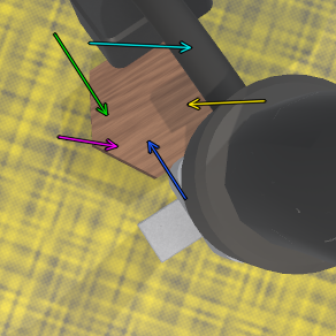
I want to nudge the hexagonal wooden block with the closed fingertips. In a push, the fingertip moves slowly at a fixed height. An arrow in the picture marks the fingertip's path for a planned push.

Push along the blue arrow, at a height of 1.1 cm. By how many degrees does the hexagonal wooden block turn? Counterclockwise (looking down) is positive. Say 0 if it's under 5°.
-6
